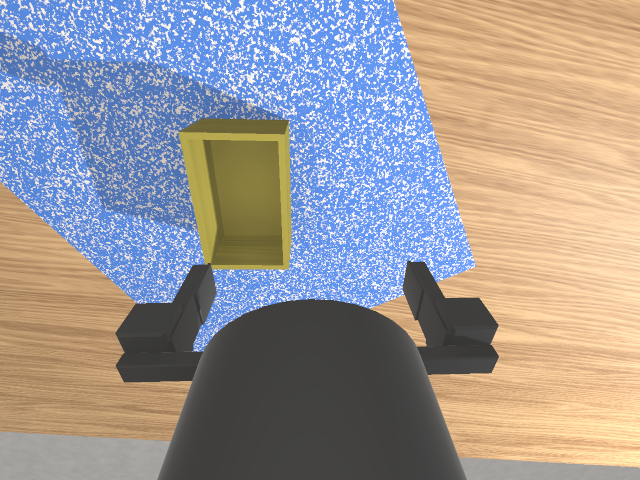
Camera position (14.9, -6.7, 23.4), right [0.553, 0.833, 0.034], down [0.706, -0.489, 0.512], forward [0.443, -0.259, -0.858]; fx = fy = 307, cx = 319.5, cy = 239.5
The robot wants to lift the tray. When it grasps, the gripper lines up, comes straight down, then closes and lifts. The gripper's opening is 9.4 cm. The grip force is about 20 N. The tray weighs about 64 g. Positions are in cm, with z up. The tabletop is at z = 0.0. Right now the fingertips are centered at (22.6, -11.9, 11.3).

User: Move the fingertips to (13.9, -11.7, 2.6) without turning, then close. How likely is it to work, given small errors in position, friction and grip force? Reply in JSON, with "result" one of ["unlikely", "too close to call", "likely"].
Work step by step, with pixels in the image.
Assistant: Open fingertips: (152, 93) and (307, 94)
Their height above the table: 2.6 cm
Way in: clear.
Between the pads: nothing. They close 0.9 cm to the side of it.
Answer: {"result": "unlikely"}

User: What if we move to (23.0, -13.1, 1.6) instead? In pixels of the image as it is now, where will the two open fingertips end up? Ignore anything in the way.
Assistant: (238, 209) and (358, 209)

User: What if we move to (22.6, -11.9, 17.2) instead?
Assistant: (166, 389) and (452, 381)

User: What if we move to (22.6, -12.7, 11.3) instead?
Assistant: (202, 285) and (390, 282)

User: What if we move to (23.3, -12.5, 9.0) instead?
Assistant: (225, 265) and (388, 263)
